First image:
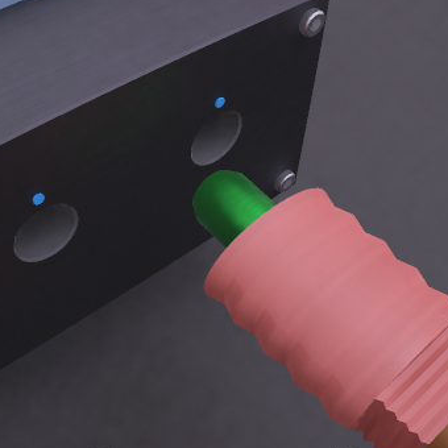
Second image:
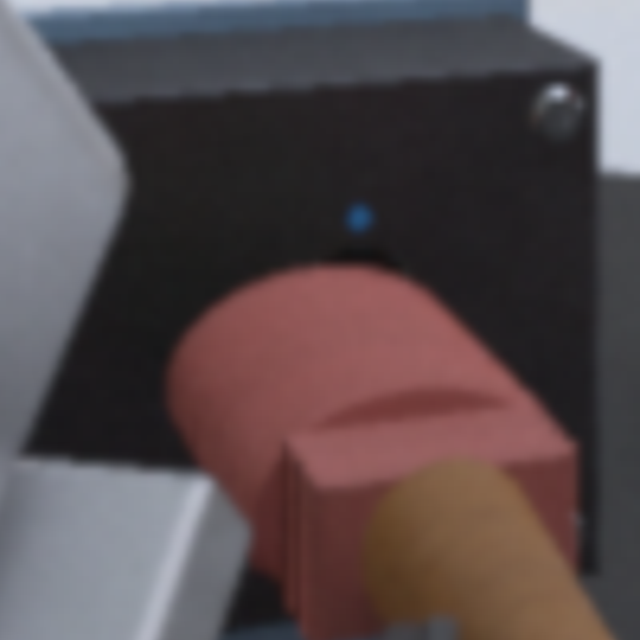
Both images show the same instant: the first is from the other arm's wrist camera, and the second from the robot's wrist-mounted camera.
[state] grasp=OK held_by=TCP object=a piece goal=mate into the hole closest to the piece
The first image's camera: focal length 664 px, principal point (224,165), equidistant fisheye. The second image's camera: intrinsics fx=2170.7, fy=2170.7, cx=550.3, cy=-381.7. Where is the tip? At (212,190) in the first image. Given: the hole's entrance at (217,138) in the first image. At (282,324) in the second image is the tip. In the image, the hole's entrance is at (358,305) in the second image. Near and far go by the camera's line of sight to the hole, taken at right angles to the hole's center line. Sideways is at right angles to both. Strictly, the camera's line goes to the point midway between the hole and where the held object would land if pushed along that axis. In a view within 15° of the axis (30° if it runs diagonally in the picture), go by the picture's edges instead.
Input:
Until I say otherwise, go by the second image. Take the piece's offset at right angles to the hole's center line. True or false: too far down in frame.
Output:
False
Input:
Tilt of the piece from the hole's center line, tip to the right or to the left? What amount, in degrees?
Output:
0°
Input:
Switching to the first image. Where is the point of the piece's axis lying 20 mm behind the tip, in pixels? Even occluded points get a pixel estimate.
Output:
(292,264)
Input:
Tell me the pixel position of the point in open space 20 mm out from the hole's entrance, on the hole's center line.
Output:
(289,201)
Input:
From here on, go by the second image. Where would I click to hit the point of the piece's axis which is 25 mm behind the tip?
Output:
(346,411)
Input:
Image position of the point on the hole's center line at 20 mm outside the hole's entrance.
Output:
(411,365)
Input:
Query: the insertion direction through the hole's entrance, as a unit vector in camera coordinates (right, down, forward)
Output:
[-0.34, 0.01, 0.94]
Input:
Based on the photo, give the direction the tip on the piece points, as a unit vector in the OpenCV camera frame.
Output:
[-0.34, 0.00, 0.94]
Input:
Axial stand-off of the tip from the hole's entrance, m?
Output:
0.011 m
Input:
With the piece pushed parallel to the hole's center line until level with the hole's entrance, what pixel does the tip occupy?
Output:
(258,292)
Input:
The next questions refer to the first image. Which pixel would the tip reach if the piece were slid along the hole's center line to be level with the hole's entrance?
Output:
(172,153)
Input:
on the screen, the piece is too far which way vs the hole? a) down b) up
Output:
a
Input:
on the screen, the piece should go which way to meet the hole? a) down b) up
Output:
b
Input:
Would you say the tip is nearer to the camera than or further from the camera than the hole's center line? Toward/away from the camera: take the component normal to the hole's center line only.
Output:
nearer
